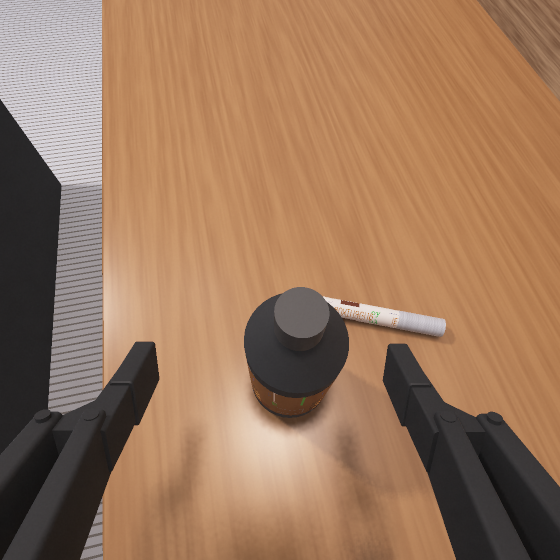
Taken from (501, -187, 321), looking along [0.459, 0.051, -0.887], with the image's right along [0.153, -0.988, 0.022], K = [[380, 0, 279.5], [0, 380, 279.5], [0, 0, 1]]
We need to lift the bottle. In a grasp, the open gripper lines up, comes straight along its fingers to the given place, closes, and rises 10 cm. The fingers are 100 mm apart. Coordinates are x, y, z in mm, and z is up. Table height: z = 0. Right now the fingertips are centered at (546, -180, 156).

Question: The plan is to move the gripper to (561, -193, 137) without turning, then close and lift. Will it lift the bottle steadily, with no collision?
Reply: No.

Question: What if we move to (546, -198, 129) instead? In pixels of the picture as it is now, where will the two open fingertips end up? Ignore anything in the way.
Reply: (206, 381) and (405, 383)

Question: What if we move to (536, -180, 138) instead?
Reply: (162, 390) and (374, 391)

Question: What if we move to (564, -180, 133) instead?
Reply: (180, 338) and (373, 340)

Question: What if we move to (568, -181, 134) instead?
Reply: (185, 330) and (377, 332)

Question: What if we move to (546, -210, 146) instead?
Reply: (226, 377) and (443, 379)

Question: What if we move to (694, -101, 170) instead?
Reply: (97, 92) and (265, 95)

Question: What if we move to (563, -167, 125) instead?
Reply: (160, 342) and (346, 344)

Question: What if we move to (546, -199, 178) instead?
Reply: (191, 353) and (450, 355)
